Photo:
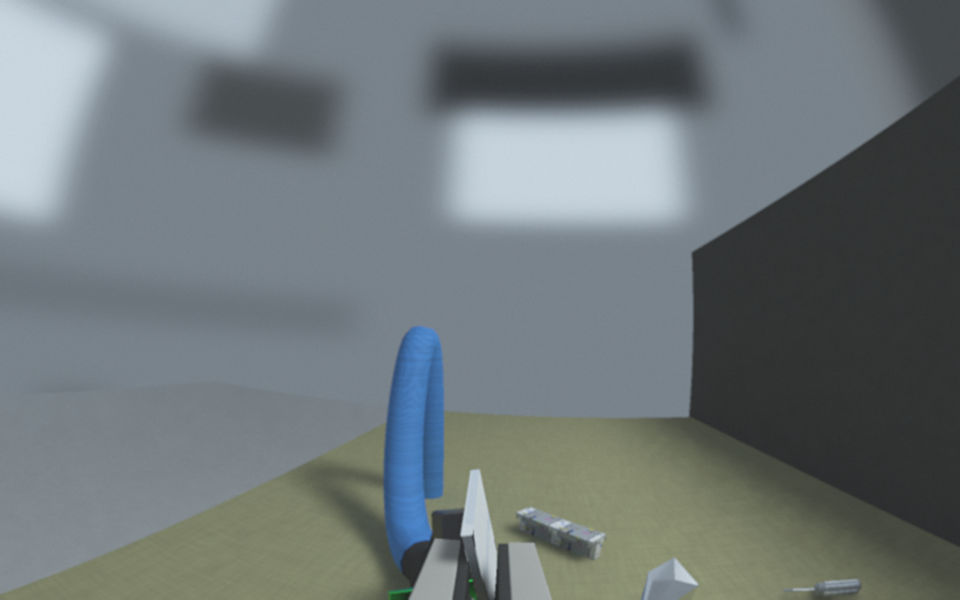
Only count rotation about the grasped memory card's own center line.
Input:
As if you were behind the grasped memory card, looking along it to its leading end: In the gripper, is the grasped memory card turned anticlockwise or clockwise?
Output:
Anticlockwise
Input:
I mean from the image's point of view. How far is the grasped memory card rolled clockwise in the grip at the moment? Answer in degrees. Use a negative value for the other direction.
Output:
-13
